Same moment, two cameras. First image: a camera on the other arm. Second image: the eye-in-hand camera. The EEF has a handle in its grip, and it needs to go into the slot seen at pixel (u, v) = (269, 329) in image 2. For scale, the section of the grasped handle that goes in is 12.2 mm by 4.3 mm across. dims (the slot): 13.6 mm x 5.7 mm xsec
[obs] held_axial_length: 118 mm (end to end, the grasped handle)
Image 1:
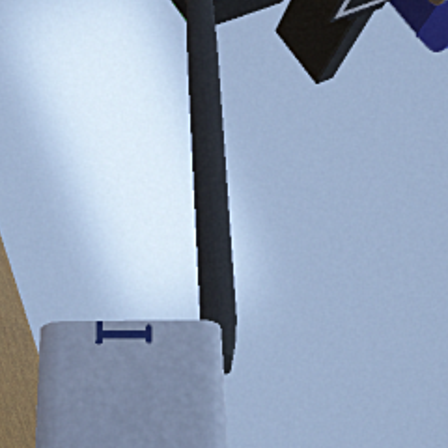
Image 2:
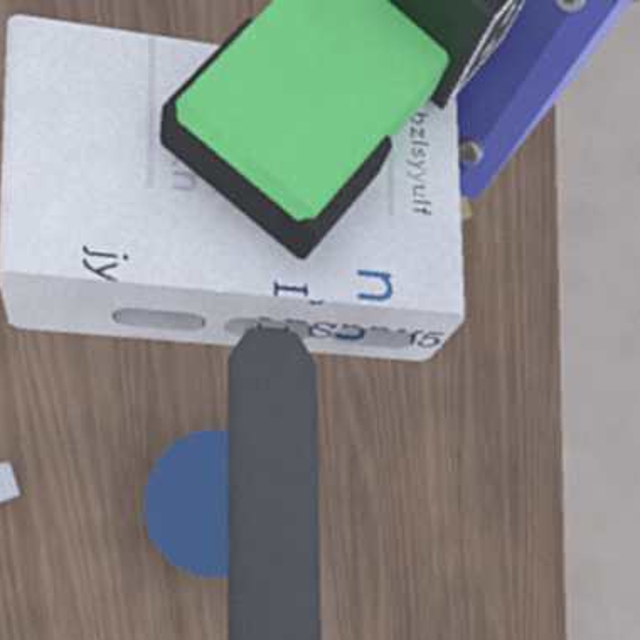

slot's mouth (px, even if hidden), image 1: [116, 416]
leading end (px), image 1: [220, 364]
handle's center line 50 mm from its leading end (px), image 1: [201, 41]
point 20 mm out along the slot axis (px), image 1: [116, 259]
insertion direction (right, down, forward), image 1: [0.01, 0.87, -0.49]
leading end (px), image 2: [272, 334]
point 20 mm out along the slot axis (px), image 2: [270, 458]
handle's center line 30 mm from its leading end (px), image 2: [274, 555]
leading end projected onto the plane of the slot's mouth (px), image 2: [272, 285]
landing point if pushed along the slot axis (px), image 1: [223, 420]
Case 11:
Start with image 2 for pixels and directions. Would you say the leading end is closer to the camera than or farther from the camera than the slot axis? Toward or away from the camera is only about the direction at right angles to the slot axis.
closer
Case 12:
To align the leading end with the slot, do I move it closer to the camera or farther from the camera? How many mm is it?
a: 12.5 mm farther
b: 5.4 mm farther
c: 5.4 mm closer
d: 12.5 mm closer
a
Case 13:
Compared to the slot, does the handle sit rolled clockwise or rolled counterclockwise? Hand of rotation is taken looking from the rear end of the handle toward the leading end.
clockwise
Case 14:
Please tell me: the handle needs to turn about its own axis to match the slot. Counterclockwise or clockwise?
counterclockwise
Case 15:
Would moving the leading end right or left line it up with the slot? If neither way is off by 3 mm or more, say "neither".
neither
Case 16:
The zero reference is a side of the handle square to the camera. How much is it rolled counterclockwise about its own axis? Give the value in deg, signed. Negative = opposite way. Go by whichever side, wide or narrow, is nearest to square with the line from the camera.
-16
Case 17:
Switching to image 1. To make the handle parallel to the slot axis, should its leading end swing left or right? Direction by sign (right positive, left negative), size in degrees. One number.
0
